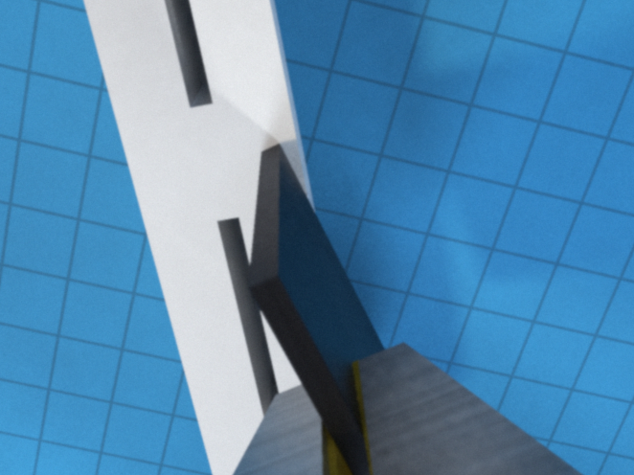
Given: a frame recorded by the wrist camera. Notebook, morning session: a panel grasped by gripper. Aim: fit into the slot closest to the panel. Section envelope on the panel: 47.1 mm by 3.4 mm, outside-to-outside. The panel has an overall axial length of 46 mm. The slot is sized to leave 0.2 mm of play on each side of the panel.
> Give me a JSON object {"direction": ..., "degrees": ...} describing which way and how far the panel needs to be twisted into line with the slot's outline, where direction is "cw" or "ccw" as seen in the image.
{"direction": "cw", "degrees": 15}

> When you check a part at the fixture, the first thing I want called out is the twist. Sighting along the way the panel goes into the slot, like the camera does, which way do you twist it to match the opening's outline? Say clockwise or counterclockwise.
clockwise

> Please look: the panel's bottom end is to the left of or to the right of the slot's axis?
right

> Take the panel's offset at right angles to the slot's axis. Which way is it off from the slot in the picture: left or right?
Right

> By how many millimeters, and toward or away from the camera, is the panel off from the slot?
14.9 mm toward the camera.

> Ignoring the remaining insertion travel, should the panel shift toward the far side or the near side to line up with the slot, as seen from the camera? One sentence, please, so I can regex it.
It should shift toward the far side.

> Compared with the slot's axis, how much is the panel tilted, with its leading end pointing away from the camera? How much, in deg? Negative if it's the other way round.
0
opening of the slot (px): (255, 337)
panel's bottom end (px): (329, 261)
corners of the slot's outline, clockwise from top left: (216, 221), (238, 217), (290, 441), (270, 444)
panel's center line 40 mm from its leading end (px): (352, 419)
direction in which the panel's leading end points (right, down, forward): [0.01, -0.28, 0.96]

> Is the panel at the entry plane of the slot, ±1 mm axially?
yes
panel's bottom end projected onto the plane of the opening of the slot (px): (329, 261)
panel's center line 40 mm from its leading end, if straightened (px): (352, 419)
